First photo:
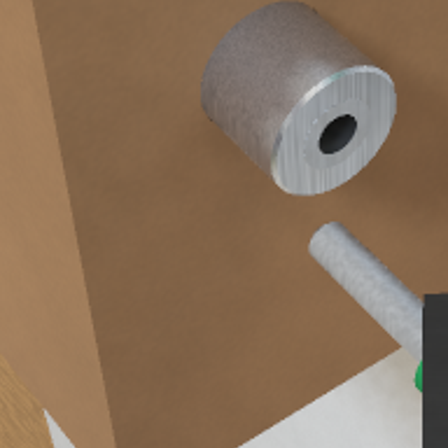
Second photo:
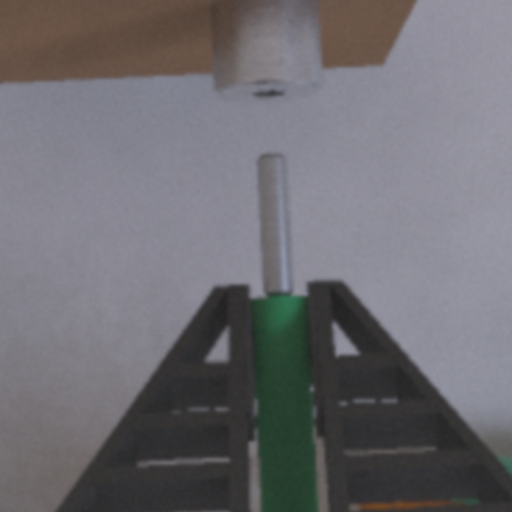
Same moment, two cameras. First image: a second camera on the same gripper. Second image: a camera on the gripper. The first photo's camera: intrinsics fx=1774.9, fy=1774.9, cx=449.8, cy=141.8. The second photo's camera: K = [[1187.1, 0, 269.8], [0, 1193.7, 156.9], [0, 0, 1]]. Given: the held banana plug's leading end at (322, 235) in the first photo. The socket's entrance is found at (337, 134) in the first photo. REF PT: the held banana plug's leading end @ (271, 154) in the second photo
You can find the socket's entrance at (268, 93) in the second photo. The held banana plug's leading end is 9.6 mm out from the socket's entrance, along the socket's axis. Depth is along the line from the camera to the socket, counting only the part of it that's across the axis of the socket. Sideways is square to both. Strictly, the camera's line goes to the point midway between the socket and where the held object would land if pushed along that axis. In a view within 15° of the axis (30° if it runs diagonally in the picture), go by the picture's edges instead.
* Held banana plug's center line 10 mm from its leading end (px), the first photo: (390, 302)
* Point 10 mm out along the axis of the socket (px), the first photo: (401, 194)
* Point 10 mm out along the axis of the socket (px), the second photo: (272, 166)
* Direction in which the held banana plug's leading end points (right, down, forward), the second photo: [-0.05, -0.99, 0.13]
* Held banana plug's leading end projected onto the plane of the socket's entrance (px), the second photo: (268, 81)
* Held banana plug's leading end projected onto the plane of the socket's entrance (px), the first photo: (262, 175)
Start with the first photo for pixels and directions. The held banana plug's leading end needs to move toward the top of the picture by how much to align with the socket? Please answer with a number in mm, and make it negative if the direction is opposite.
+7.7
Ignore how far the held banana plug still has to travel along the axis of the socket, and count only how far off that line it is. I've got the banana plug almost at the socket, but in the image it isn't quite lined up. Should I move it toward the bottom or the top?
top
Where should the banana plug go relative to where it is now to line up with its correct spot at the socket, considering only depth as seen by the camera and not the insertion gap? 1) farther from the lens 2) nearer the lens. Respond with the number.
1
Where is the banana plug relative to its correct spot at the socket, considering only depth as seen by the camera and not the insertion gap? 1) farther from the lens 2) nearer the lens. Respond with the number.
2
